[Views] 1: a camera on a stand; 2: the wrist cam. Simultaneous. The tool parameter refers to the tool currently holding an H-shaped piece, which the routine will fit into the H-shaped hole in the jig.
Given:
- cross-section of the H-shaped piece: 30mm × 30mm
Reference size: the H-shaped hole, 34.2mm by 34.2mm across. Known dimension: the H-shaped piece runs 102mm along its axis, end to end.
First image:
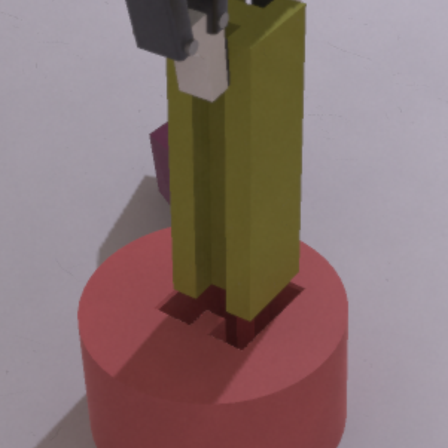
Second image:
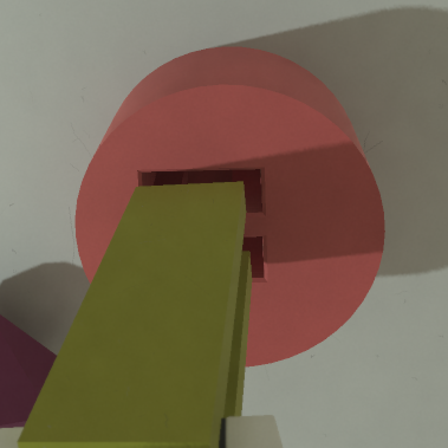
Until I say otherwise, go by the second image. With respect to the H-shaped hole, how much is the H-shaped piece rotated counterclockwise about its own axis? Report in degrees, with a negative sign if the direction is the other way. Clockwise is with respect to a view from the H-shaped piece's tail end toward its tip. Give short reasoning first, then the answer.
Across its tip, its midline runs from (142, 235) to (247, 231)
Matched to the H-shaped hole, that would run from (142, 233) to (248, 233)
So it's rolled about 3° counterclockwise
Answer: 3
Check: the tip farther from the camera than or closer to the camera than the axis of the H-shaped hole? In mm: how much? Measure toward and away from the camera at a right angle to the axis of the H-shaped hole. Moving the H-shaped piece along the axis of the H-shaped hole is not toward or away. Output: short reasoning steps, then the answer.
The second image: tip at (194, 233), H-shaped hole at (203, 226)
The first image: tip at (236, 280), H-shaped hole at (229, 298)
Let g be the gap along the axis, d the offset away from the second image's camera, and s the offset to the right in the second image
s ≈ -2.3 mm
In the second image it looks 2.1 mm out along the axis: 0.43 g + 0.9 d + 0.01 s = 2.1
In the first image it looks 5.8 mm out along the axis: 0.74 g + 0.49 d - 0.46 s = 5.8
Solving: g = 7.1 mm, d = -1.0 mm
Answer: Closer, 1.0 mm
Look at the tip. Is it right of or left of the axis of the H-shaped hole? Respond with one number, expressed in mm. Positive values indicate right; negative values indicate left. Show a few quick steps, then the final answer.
Tip at (194, 233), H-shaped hole at (203, 226)
Gap along the axis ≈ 7.2 mm
Pushed straight in, it lands at (196, 222)
Its miss has a component of 7.9 px left
Scale that way ≈ 3.46 px/mm
Offset = 7.9 / 3.46 = 2.3 mm
Answer: -2.3
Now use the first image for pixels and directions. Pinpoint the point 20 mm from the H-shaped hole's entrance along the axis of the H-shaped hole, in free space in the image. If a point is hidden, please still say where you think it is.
(228, 253)
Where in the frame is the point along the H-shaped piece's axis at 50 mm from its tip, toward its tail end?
(236, 156)
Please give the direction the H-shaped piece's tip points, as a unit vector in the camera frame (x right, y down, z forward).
[0.03, 0.78, 0.62]
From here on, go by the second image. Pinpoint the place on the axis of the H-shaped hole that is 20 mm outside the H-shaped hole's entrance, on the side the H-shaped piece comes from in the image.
(199, 259)
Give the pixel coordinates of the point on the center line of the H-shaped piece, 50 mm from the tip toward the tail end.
(169, 334)
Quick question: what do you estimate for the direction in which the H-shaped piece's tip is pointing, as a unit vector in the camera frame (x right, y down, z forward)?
[0.13, -0.28, 0.95]
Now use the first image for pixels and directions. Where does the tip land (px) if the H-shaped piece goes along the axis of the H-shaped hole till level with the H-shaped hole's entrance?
(237, 296)
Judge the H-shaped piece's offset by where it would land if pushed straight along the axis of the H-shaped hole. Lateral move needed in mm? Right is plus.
-2.4 mm
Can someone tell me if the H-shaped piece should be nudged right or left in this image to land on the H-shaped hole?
It should be nudged left.
